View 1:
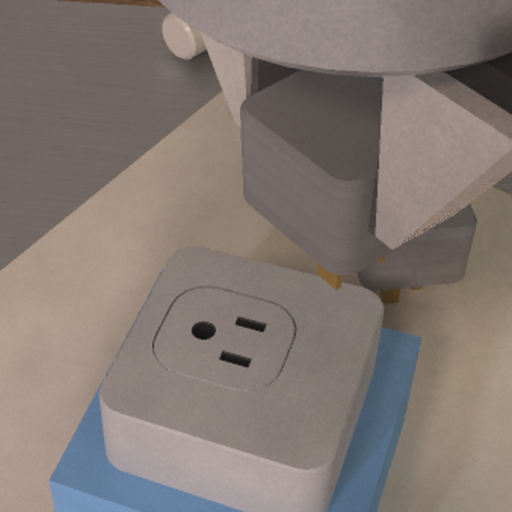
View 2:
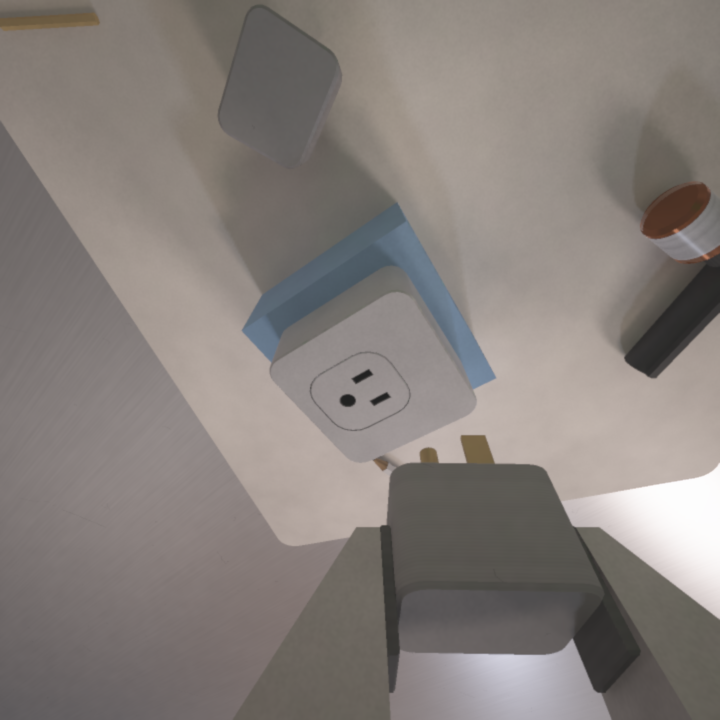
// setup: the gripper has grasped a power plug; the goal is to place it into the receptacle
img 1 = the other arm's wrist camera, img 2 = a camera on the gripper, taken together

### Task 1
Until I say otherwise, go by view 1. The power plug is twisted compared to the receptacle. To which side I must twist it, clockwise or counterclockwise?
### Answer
Counterclockwise

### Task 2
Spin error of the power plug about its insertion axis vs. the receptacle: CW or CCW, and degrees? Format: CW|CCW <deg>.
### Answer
CW 34

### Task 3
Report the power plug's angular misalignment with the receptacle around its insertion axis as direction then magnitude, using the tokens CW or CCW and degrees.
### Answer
CW 34

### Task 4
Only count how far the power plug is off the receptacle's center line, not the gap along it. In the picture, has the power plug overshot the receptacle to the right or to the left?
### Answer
It has overshot to the right.

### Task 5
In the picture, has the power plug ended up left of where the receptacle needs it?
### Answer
No

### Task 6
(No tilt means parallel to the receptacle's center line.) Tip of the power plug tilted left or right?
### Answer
Right

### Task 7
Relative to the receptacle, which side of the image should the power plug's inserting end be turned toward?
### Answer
Left

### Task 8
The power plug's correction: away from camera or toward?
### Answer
Away from the camera.

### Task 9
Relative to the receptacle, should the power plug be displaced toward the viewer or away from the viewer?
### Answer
Away from the viewer

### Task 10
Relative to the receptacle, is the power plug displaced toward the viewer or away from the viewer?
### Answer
Toward the viewer
